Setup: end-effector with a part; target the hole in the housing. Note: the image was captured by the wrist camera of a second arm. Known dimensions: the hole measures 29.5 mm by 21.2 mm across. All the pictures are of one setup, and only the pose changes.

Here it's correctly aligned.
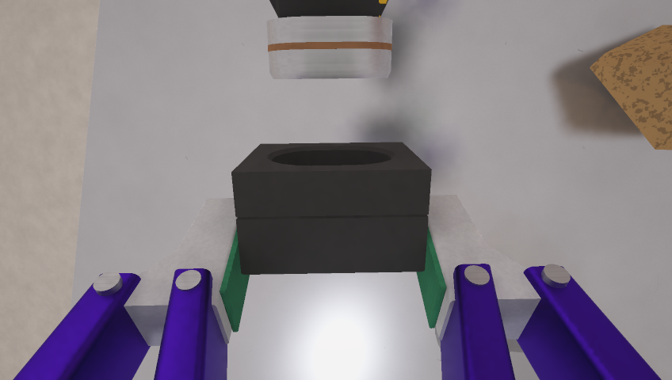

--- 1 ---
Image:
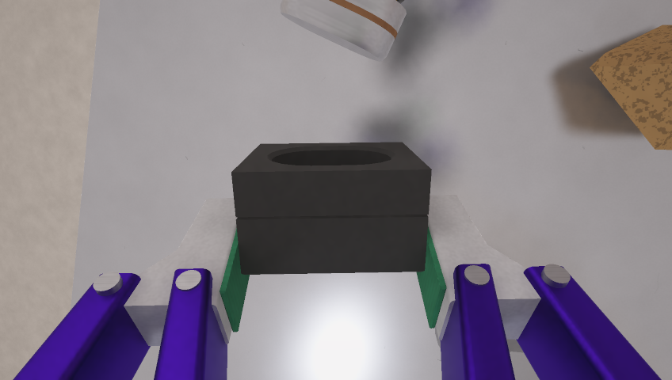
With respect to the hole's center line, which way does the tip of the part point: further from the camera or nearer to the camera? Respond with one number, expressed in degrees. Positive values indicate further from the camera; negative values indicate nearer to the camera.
0

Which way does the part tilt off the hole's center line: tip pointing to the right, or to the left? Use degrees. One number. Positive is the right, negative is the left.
-25

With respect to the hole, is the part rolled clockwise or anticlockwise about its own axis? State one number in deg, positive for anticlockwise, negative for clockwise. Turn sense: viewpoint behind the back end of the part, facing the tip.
-6

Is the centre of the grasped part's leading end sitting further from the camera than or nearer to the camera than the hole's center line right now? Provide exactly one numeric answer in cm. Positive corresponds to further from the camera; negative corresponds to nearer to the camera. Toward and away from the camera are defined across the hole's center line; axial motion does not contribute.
+0.68

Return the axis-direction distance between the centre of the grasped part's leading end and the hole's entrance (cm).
2.74

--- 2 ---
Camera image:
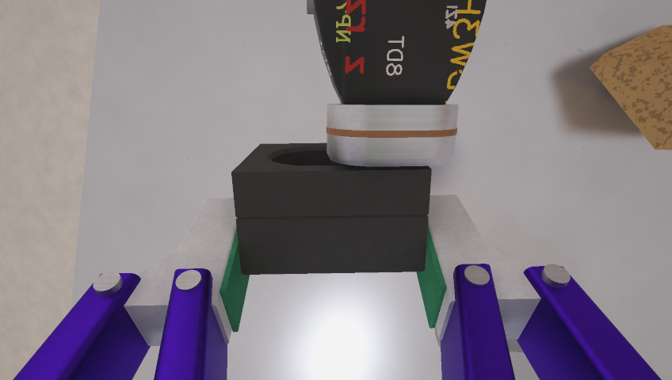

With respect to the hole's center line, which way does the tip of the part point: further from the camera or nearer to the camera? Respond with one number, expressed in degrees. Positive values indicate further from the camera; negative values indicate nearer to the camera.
-3

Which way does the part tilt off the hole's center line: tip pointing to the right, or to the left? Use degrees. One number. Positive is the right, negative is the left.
-1

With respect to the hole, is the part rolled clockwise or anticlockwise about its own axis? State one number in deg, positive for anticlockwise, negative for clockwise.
+4

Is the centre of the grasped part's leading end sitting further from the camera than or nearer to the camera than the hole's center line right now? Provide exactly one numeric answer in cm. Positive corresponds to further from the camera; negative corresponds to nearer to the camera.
-0.82

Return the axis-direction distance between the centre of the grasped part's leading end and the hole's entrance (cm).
0.08

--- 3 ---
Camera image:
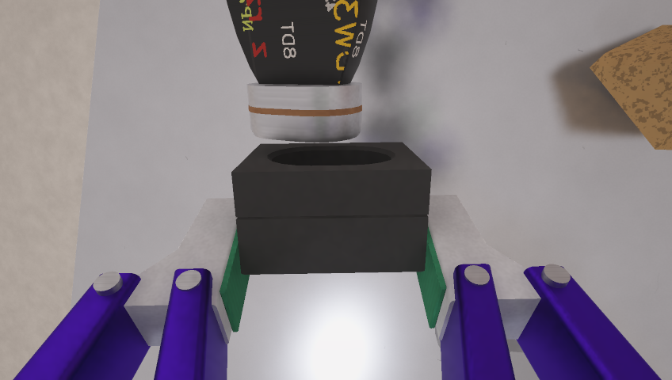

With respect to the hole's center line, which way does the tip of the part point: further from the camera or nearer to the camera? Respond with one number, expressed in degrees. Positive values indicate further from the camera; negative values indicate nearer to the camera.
+2

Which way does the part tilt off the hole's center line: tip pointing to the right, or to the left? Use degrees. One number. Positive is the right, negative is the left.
0

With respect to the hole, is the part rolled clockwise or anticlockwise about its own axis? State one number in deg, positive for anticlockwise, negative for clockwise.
-26

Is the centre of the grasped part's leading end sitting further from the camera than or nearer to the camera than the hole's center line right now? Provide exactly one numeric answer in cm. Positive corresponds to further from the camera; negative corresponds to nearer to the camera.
+0.19

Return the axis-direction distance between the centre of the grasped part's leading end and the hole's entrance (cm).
0.50

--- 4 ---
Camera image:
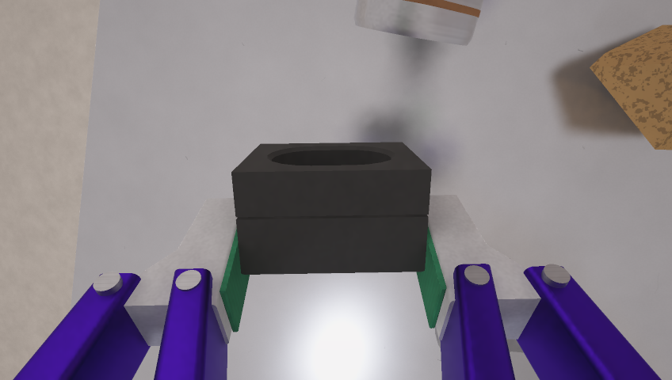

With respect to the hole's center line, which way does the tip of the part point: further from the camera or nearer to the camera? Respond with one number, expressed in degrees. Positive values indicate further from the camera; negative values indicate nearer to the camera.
+8

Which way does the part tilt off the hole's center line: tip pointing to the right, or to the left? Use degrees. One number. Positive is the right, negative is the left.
-11

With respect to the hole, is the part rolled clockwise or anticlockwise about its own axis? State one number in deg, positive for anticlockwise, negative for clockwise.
+34

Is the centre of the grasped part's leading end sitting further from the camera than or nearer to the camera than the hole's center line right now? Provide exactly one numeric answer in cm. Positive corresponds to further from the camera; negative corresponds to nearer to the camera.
-0.11

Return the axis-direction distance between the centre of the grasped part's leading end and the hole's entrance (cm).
2.68

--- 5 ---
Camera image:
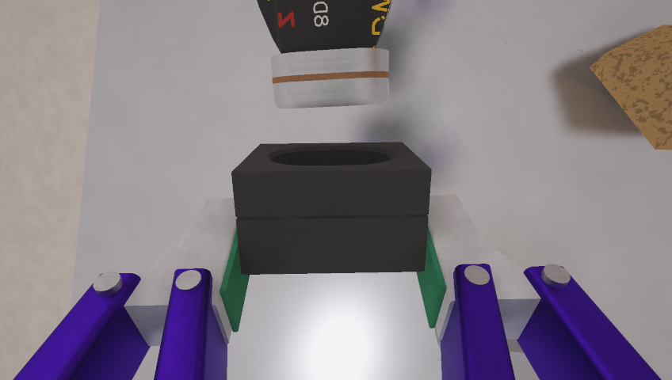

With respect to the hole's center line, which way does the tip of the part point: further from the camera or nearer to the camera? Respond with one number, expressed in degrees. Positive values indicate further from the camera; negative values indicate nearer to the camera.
-3

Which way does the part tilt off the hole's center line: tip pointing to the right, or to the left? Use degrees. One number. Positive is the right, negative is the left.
+2

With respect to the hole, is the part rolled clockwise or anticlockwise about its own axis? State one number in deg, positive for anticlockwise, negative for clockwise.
-8

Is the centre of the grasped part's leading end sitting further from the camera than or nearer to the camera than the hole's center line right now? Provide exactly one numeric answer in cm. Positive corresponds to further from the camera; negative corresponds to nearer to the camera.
+0.35

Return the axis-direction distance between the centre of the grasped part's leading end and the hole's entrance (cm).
1.16

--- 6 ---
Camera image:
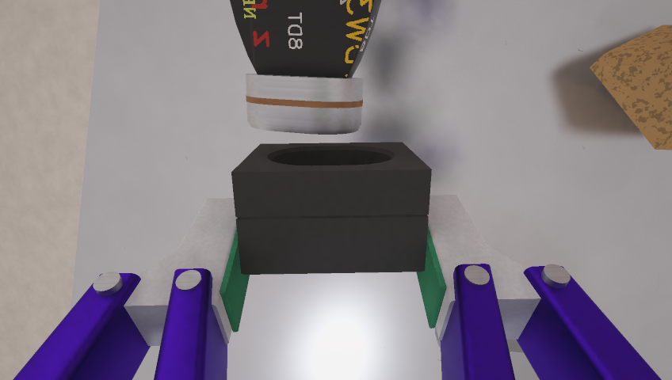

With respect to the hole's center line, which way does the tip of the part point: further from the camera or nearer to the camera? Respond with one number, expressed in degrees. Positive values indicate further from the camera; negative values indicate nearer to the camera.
+1

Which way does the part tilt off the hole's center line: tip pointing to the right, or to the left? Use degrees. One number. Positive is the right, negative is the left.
-3

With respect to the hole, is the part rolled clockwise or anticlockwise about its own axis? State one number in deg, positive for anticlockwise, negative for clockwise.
-14

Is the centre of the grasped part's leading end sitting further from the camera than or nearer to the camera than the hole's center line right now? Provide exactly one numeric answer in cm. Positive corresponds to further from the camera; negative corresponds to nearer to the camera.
+0.16

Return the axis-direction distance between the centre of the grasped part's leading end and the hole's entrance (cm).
0.67

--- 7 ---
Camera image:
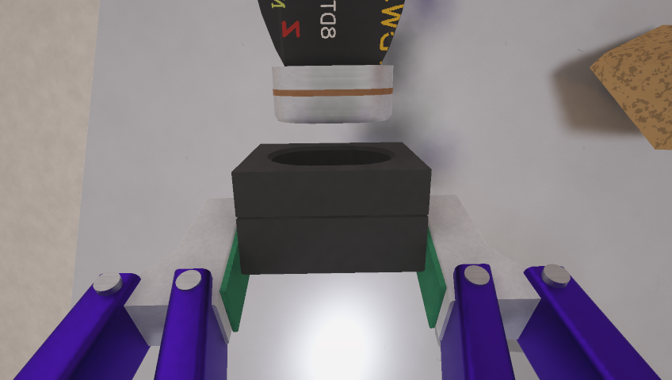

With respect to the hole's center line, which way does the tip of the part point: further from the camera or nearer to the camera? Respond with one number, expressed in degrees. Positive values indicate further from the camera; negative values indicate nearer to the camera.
0

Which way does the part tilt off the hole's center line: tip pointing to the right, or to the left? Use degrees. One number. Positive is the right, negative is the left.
0

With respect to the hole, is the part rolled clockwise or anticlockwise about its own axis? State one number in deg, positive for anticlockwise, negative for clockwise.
0

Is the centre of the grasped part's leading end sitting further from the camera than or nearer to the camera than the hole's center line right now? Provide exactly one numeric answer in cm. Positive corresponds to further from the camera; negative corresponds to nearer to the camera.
+0.01

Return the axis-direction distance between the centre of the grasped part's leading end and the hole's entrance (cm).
0.87
